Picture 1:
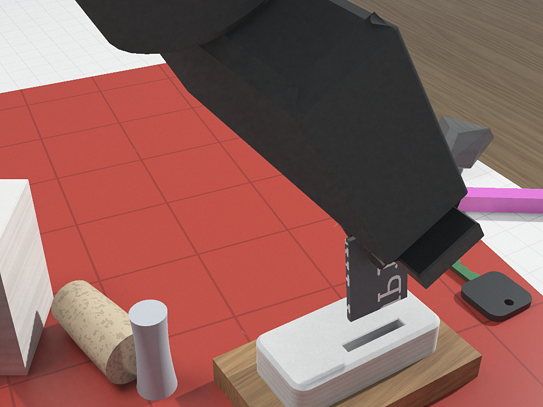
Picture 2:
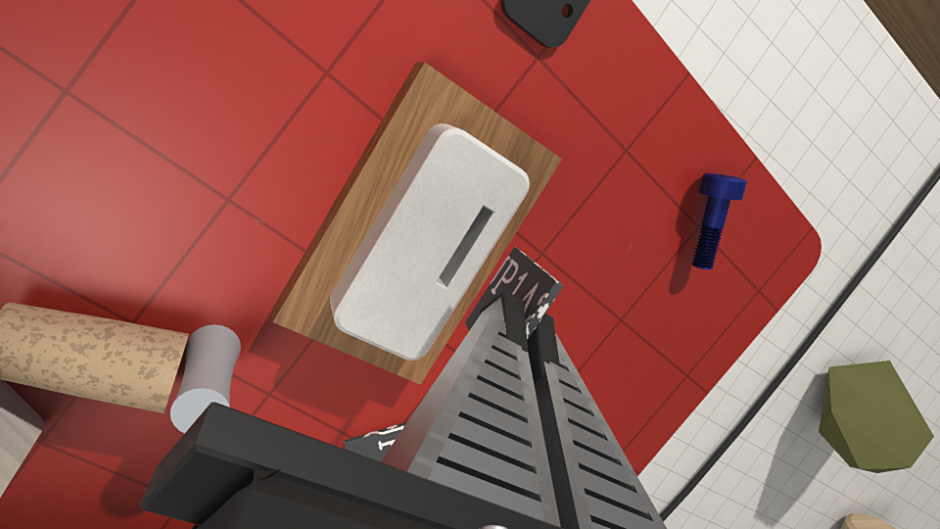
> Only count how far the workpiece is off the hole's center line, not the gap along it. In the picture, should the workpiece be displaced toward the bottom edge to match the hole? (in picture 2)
No
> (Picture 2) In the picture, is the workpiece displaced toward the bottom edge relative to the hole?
Yes
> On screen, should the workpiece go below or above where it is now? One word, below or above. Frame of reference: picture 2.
above
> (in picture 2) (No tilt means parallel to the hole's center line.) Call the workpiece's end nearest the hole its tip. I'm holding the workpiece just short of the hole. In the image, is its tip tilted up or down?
Down
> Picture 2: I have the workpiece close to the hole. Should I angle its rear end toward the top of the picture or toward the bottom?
Bottom
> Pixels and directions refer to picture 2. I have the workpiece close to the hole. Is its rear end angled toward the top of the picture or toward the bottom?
Top
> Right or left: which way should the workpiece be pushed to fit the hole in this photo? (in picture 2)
It should be pushed to the left.
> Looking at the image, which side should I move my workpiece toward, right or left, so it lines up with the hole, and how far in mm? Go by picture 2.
Left, 1.9 mm
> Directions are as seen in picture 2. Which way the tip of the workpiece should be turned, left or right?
It should be turned to the left.
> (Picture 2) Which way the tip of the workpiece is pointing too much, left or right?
It points too much to the right.
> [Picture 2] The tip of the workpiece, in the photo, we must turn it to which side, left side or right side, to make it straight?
left
